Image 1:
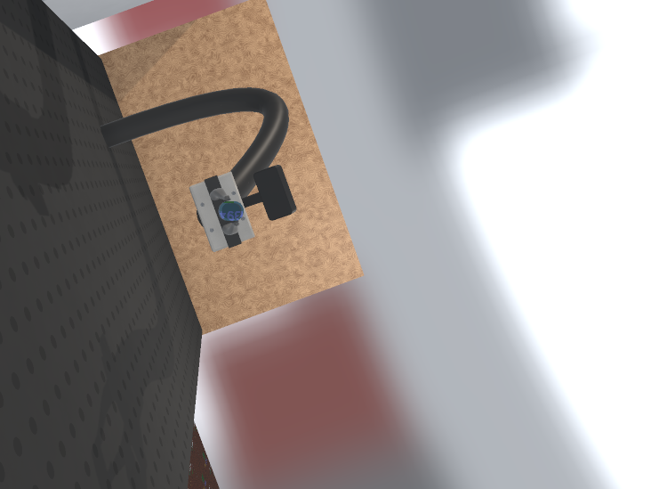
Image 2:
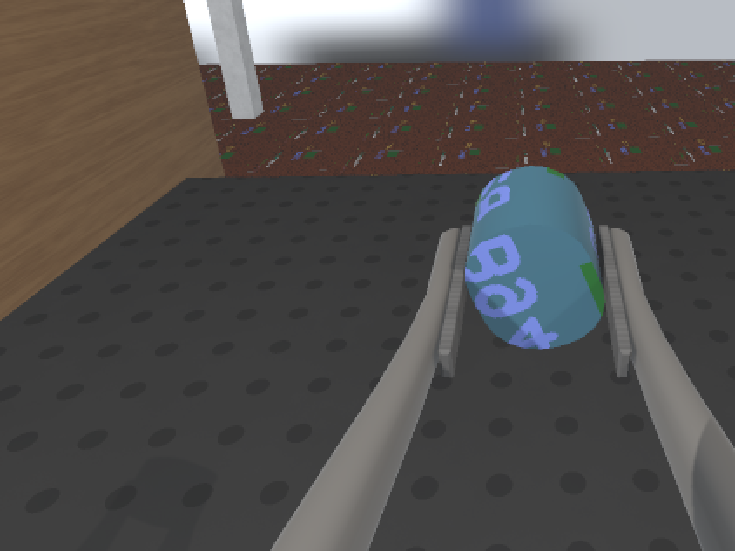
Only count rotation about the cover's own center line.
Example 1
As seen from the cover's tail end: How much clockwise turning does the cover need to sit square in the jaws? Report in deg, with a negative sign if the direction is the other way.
21.2
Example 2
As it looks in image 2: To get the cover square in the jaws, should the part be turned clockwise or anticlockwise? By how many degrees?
Clockwise, 21.2°
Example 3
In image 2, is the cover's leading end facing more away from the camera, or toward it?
Away
